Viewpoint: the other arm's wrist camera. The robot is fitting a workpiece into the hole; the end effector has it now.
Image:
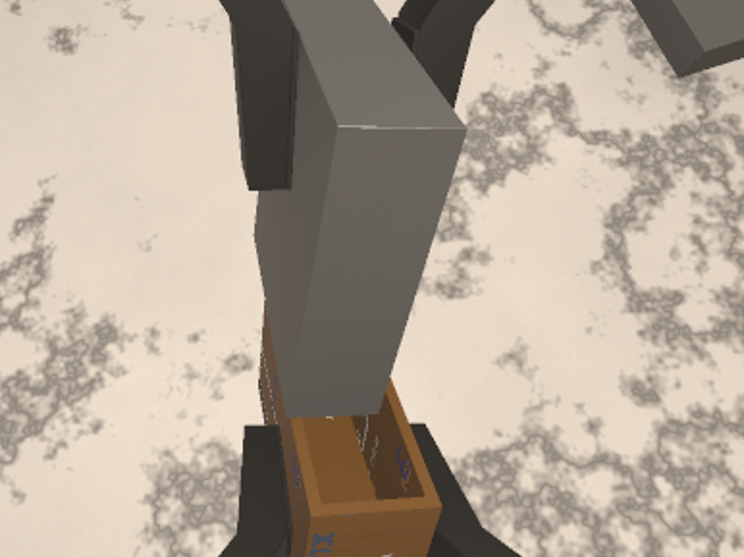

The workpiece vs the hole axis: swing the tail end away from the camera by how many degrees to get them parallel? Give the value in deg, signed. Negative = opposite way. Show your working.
If it were straight, the workpiece would be seen about 51° from end-on
It's seen about 46° from end-on
Its tail end leans 51 - 46 = 5° nearer to the camera, so its leading end points further from the camera
So: 5
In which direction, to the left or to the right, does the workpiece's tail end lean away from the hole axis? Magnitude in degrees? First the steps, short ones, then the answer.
Leading end at x=307, y=313
30 mm back along its center line: x=333, y=167
If it were straight, that would be at x=325, y=158
The difference has a component of 9.6 px to the right
At about 6.75 px/mm, that's 9.6 / 6.75 = 1.4 mm
Its tail end leans asin(1.4 / 30) = 3° that way, so its leading end points to the left
So: right, 3°
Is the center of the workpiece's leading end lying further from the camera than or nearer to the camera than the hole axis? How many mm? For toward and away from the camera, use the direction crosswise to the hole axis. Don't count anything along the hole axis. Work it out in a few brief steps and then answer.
Leading end at x=307, y=313, hole at x=338, y=383
Gap along the axis ≈ 5.6 mm
Pushed straight in, it lands at x=304, y=337
Its miss has a component of 40.0 px further from the camera
Scale that way ≈ 3.99 px/mm
Offset = 40.0 / 3.99 = 10.0 mm
So: further, 10.0 mm
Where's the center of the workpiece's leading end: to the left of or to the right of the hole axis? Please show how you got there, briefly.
Leading end at x=307, y=313, hole at x=338, y=383
Gap along the axis ≈ 5.6 mm
Pushed straight in, it lands at x=304, y=337
Its miss has a component of 40.0 px to the left
Scale that way ≈ 5.85 px/mm
Offset = 40.0 / 5.85 = 6.8 mm
So: left
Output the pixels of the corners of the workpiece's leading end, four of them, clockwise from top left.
x=253, y=236, x=323, y=235, x=378, y=414, x=285, y=418
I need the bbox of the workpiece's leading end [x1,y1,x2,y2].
[253, 235, 378, 418]
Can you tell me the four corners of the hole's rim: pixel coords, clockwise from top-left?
x=275, y=301, x=350, y=298, x=425, y=496, x=321, y=504
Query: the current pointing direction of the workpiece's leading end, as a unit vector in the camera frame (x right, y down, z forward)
[-0.08, 0.79, 0.61]
